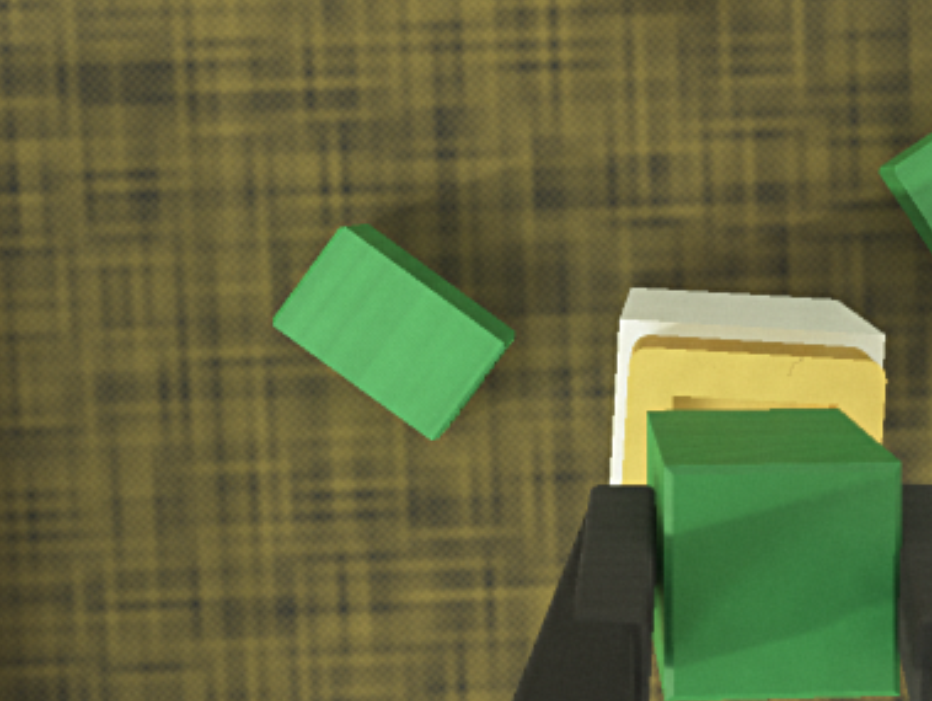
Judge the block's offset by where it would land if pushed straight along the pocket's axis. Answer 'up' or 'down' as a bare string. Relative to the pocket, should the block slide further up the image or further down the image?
down

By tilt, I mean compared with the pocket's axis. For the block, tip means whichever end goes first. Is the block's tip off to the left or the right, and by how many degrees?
The left, 3.5°

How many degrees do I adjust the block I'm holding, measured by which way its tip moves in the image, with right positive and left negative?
3.5°

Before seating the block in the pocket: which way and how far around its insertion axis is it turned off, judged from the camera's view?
counterclockwise 3.5°

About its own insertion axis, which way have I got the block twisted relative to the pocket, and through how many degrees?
Counterclockwise, through 3.5 degrees.

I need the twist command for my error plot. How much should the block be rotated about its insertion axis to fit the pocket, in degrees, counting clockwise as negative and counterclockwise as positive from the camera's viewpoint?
-3.5°

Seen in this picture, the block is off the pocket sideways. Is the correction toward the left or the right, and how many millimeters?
Toward the right, 3 mm

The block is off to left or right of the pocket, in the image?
Left
